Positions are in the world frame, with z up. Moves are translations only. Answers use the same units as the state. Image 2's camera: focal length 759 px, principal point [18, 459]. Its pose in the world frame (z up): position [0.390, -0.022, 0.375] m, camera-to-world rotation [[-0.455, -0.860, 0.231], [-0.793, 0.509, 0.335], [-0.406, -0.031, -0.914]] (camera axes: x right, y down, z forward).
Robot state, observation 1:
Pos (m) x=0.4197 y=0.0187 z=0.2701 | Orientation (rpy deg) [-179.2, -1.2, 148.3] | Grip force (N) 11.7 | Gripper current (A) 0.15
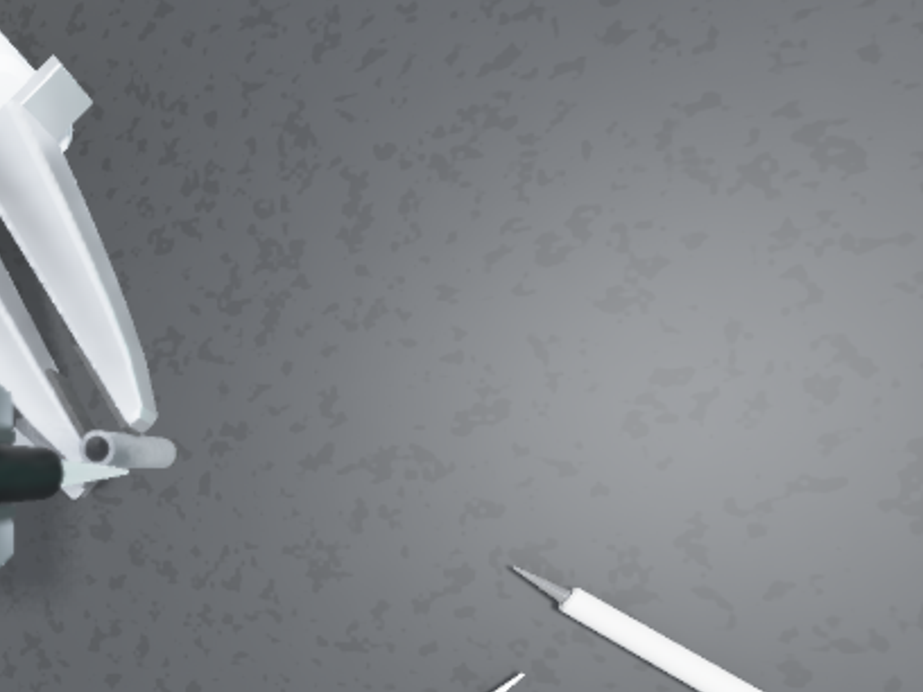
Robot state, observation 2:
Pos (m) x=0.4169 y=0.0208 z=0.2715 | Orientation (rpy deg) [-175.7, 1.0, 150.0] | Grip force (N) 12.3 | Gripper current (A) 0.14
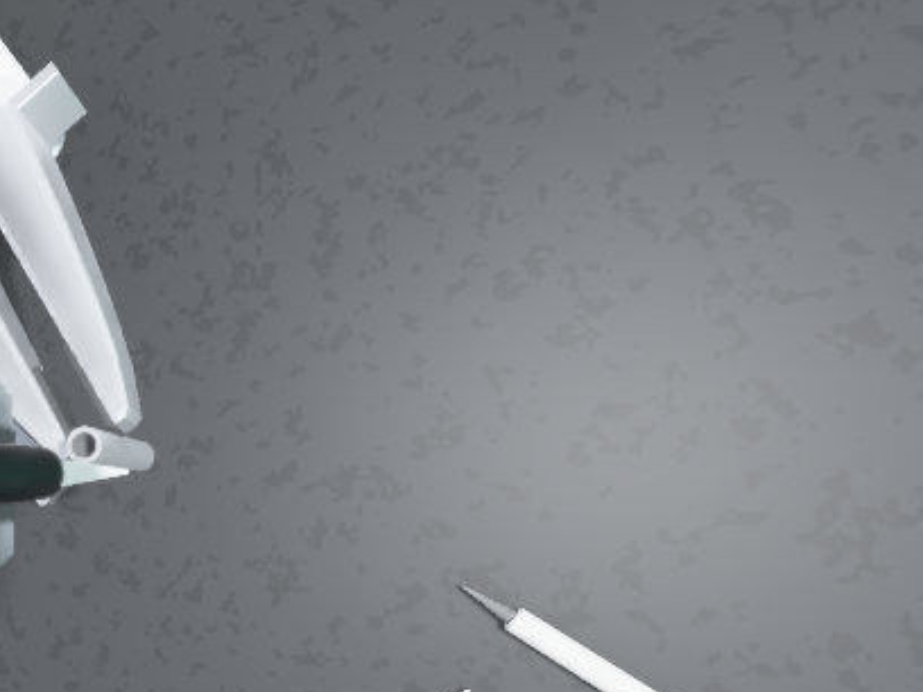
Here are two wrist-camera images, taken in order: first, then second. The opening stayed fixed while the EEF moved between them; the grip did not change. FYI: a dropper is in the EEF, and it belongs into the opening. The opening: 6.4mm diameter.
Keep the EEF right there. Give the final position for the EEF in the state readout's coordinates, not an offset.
x=0.4169 y=0.0208 z=0.2715

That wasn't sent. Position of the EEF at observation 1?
x=0.4197 y=0.0187 z=0.2701
